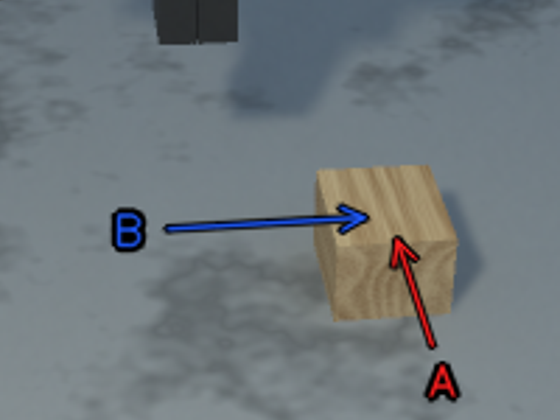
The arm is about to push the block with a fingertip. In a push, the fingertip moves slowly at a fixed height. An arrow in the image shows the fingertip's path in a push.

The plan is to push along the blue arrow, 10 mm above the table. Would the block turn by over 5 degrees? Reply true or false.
true

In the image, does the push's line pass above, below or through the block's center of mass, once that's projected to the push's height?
Above it

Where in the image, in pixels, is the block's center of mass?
(382, 241)

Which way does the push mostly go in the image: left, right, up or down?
right

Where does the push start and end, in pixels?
From (167, 228) to (363, 217)
